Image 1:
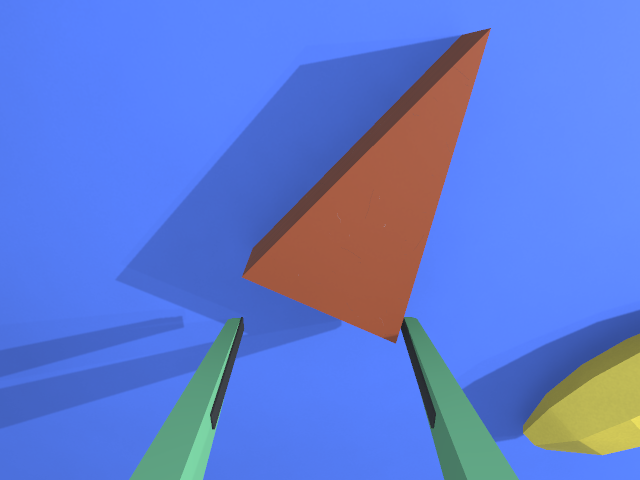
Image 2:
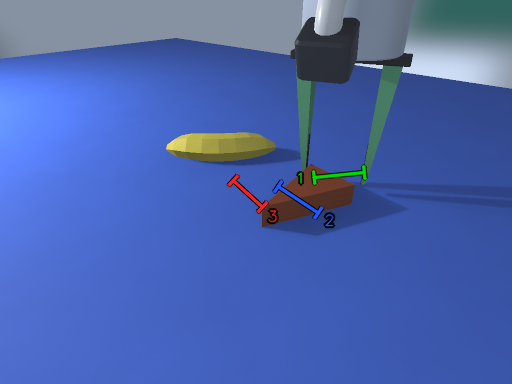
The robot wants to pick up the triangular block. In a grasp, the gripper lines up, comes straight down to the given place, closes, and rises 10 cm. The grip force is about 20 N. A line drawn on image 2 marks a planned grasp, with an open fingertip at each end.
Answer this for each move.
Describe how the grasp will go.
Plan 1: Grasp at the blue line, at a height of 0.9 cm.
It's held firmly, and lifts cleanly.
